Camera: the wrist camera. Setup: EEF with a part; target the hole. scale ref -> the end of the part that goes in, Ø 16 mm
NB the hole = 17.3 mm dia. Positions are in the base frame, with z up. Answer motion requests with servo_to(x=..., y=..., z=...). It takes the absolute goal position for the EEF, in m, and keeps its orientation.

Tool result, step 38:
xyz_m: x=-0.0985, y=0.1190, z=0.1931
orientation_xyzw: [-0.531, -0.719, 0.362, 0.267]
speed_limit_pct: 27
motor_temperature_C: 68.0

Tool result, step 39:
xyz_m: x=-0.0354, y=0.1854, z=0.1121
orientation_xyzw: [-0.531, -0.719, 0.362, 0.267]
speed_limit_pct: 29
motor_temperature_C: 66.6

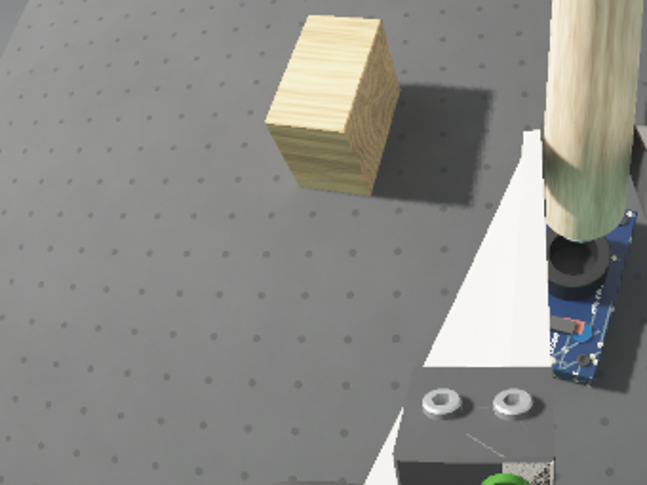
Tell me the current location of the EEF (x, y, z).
x=-0.0354, y=0.1854, z=0.1121
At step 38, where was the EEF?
x=-0.0985, y=0.1190, z=0.1931
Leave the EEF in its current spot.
servo_to(x=-0.0354, y=0.1854, z=0.1121)
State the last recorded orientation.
[-0.531, -0.719, 0.362, 0.267]
